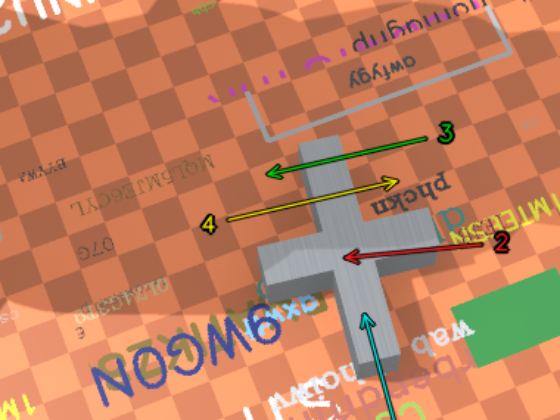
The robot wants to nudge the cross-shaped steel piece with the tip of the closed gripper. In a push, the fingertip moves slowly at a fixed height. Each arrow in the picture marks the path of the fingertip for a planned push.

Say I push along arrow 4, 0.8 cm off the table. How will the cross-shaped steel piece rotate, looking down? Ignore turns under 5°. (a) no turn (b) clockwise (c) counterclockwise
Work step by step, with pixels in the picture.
The push goes from (228, 219) to (396, 181).
In the picture, it goes mostly right.
The center of mass is at (347, 255).
The push's line passes above the center of mass.
Pushing right, above the center of mass, turns it clockwise.
Answer: b
